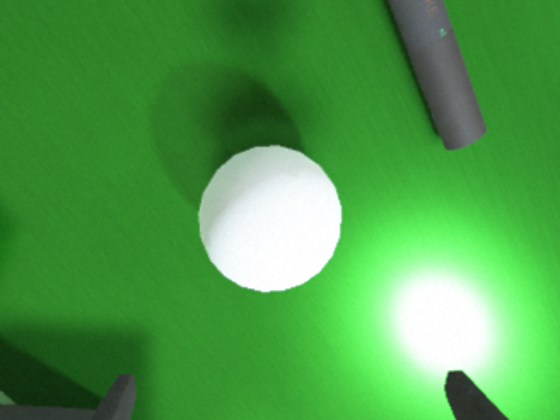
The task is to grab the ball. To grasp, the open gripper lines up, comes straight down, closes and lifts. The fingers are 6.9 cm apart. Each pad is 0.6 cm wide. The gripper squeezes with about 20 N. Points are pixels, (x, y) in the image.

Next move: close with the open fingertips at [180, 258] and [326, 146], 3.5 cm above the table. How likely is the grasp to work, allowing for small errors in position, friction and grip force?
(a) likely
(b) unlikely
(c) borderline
c
